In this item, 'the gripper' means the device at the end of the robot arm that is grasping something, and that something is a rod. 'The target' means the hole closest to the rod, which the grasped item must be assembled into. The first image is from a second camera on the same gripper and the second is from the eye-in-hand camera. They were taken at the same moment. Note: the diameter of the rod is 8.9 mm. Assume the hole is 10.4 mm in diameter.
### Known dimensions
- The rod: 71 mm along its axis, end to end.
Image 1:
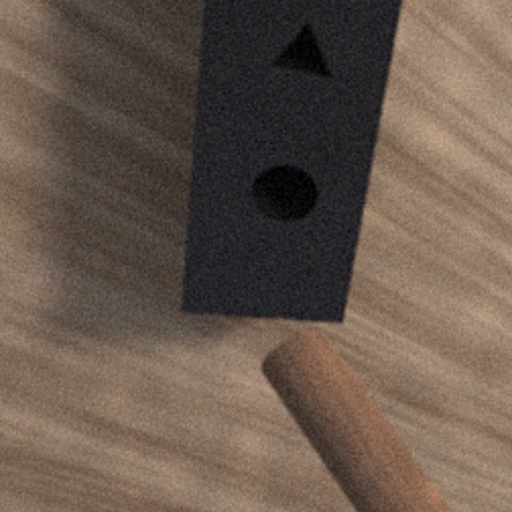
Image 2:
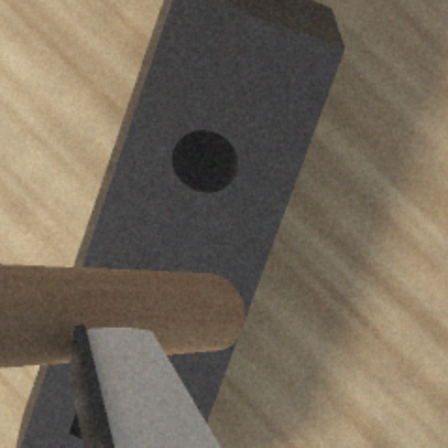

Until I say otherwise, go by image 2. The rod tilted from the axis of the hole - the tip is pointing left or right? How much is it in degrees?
right, 21°
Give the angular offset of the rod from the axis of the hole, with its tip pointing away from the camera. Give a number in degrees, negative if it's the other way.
27
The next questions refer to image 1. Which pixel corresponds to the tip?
(295, 354)
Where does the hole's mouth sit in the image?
(285, 193)
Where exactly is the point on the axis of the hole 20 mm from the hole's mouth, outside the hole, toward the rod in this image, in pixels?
(290, 253)
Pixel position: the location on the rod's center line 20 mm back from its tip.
(380, 476)
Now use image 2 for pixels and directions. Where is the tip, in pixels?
(210, 311)
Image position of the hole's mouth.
(205, 161)
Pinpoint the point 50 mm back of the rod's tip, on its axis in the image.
(13, 314)
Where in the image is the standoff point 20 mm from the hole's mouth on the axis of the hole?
(205, 218)
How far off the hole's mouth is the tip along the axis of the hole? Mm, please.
45.3 mm
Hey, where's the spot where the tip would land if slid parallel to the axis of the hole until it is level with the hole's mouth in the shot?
(208, 162)
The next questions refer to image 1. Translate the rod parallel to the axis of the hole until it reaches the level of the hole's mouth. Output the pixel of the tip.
(282, 193)
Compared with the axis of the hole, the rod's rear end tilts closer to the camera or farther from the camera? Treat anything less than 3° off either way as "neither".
farther
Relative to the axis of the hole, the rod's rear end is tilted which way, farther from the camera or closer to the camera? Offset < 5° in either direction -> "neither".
farther
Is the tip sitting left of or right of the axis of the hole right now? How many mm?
left, 0.5 mm
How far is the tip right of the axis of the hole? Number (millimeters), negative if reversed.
-0.5
